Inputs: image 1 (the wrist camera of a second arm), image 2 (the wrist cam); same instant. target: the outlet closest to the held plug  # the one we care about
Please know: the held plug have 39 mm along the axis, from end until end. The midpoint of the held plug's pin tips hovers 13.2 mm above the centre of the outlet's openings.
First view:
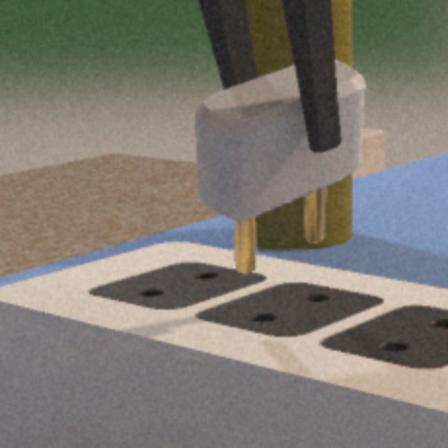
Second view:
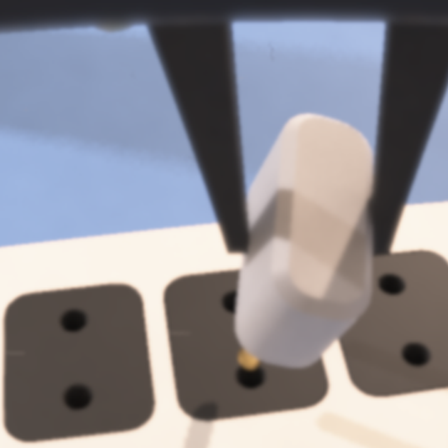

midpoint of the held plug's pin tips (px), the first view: (280, 253)
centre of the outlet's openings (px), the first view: (290, 307)
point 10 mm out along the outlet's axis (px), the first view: (290, 263)
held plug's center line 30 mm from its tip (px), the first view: (281, 127)
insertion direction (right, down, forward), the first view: [0.01, 0.94, 0.33]
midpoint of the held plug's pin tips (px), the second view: (252, 312)
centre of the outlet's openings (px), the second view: (242, 337)
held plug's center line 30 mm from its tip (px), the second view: (309, 232)
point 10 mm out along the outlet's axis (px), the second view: (243, 306)
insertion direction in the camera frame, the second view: [-0.07, 0.64, 0.77]
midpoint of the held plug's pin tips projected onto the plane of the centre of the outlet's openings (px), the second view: (251, 354)
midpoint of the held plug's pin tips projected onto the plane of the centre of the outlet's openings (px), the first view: (281, 312)
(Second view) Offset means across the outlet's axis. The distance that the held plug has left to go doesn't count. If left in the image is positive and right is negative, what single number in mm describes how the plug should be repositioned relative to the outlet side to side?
+1.8 mm
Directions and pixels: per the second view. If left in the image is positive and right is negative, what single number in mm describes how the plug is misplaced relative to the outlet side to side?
-1.8 mm
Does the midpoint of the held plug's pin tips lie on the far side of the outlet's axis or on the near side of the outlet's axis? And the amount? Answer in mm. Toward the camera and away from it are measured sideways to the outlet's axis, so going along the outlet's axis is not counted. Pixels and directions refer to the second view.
near side, 4.1 mm
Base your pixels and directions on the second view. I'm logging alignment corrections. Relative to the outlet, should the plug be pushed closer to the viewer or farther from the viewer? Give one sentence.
It should be pushed farther from the viewer.
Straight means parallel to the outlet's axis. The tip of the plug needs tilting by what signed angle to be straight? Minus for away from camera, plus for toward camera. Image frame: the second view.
+13°
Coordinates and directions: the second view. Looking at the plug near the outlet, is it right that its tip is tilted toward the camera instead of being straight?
No
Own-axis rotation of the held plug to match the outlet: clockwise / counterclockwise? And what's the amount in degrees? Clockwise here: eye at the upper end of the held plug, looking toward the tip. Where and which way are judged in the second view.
counterclockwise, 12 degrees
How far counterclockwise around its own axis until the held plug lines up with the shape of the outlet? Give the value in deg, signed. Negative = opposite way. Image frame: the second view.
12
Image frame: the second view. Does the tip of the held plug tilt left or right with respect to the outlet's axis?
left
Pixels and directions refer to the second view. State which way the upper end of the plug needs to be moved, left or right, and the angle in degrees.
Left, 16 degrees
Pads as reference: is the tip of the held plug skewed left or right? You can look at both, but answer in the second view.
left
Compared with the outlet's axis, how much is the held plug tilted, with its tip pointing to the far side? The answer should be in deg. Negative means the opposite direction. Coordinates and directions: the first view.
20
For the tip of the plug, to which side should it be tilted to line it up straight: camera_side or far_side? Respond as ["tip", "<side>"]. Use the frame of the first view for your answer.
["tip", "camera_side"]
